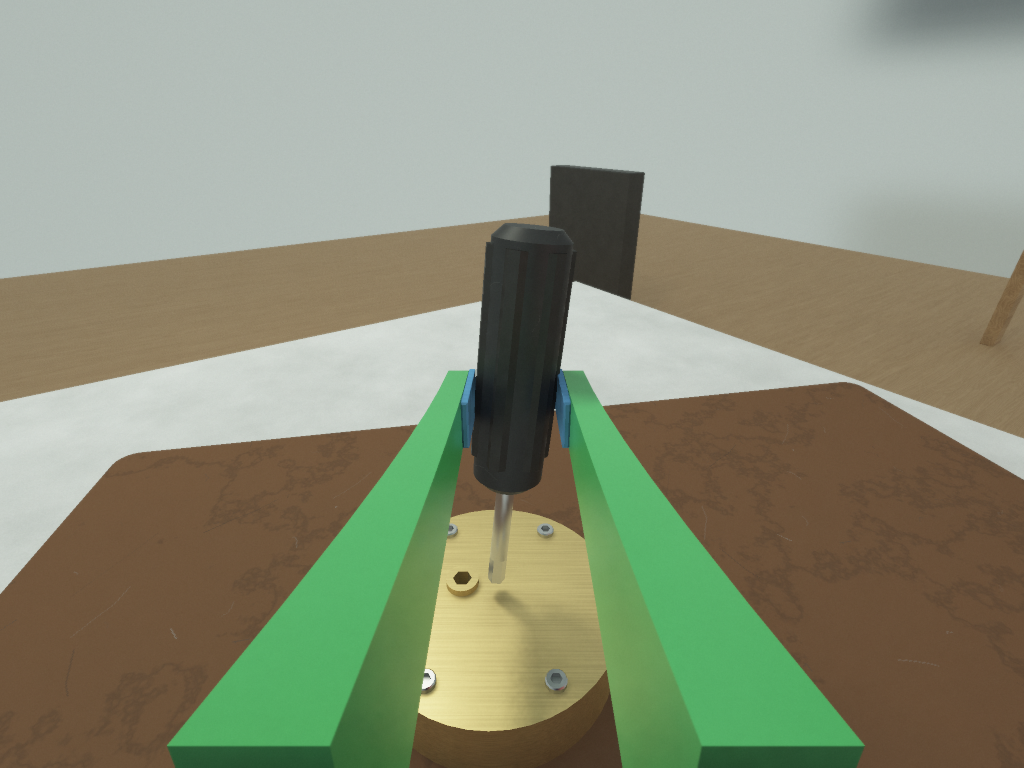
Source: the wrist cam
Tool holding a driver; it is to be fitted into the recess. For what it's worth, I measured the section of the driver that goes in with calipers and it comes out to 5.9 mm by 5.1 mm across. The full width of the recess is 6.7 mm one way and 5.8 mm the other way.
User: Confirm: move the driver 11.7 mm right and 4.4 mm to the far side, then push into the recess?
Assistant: No. That move goes the wrong way. Swing the driver's upper end 6 degrees left and 5 degrees to the near side, pivoting on its tip. Move the driver 11.7 mm left and 4.4 mm to the far side. Then push it straight in.
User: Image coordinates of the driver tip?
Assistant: (496, 578)
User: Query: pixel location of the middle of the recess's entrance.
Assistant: (462, 577)
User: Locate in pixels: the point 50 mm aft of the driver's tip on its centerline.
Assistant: (509, 453)
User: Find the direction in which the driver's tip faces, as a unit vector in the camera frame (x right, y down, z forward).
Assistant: [-0.10, 0.92, 0.38]
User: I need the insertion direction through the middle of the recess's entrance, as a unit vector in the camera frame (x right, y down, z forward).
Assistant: [0.00, 0.88, 0.47]
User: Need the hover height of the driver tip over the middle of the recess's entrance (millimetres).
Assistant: 3.1 mm
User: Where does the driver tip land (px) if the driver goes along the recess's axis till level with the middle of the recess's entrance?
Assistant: (496, 585)
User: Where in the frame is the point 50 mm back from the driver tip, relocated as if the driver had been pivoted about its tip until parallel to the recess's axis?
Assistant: (493, 461)
